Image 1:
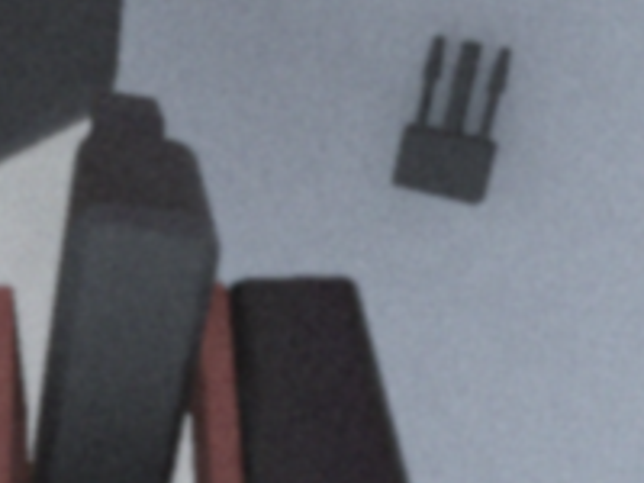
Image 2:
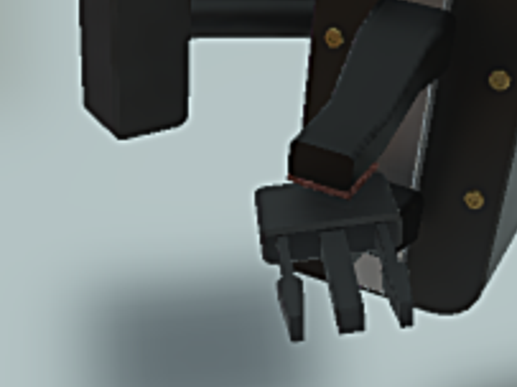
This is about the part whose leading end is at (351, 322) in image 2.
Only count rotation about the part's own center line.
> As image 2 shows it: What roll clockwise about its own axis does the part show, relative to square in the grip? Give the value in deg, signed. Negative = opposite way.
-10
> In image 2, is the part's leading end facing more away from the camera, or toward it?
Toward
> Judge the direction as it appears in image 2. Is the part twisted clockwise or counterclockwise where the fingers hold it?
Counterclockwise
